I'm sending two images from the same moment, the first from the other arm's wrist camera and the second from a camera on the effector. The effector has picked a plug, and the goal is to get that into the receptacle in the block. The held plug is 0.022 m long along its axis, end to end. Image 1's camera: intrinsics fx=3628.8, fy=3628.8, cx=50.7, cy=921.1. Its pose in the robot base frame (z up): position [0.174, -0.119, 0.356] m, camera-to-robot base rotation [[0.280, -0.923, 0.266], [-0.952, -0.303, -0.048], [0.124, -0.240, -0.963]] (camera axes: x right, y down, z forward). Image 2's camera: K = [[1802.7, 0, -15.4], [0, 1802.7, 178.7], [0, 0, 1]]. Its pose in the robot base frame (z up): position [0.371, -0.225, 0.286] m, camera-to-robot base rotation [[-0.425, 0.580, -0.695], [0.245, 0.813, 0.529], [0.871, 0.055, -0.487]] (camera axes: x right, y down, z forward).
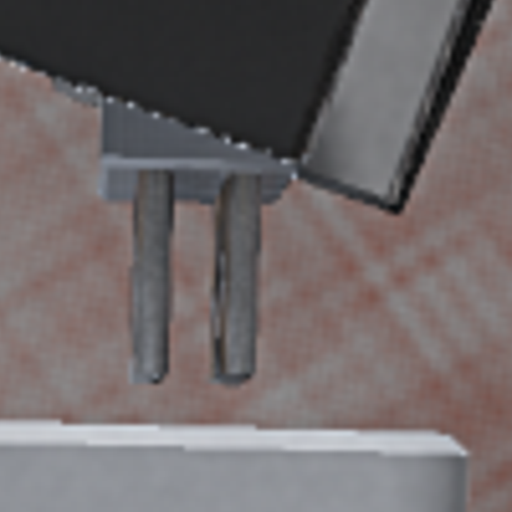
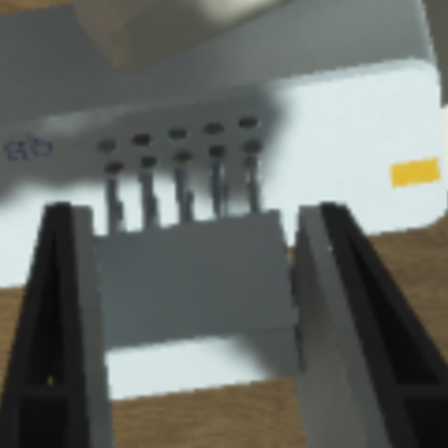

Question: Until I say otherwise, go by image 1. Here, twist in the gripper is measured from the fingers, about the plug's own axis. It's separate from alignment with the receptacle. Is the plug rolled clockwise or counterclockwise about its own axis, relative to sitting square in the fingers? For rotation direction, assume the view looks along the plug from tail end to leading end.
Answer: Counterclockwise

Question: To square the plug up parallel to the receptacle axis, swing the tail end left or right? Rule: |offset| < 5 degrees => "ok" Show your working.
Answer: Leading end at [189, 379]
10 mm back along its center line: [196, 136]
If it were straight, that would be at [196, 136]
The difference has a component of 0.3 px left
At about 23.98 px/mm, that's 0.3 / 23.98 = 0.0 mm
Its tail end leans asin(0.0 / 10) = 0° that way
So: ok

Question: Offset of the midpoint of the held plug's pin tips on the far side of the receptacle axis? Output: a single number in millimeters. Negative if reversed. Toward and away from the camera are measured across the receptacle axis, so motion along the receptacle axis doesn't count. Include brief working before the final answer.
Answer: Image 1: leading end at [189, 379], receptacle at [252, 438]
Image 2: leading end at [183, 183], receptacle at [180, 147]
Let g be the gap along the axis, d the offset away from image 1's camera, and s the offset to the right in image 1
s ≈ -2.7 mm
In image 1 it looks 2.4 mm out along the axis: 1.0 g - 0.01 d = 2.4
In image 2 it looks 0.0 mm across the axis (right is positive): -1.0 d - 0.06 s = 0.0
Solving: g = 2.4 mm, d = 0.2 mm
So: 0.2
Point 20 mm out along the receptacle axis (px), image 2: [195, 310]
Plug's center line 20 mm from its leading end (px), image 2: [198, 348]
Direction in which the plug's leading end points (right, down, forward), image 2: [0.00, -0.77, 0.64]
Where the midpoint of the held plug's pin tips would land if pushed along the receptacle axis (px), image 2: [181, 164]
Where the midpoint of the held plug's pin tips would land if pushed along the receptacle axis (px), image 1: [187, 437]

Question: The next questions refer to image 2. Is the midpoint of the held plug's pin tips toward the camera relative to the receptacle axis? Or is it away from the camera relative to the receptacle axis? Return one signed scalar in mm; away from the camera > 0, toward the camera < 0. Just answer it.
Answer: 2.7

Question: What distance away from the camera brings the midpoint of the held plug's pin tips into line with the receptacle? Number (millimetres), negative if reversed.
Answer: -2.7
